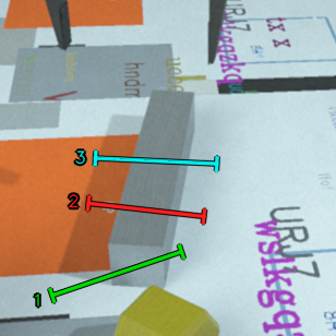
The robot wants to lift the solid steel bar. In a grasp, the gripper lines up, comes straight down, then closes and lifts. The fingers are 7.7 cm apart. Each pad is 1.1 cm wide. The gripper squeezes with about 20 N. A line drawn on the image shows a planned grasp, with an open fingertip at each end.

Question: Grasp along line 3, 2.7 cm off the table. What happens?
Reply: It's held firmly, and lifts cleanly.
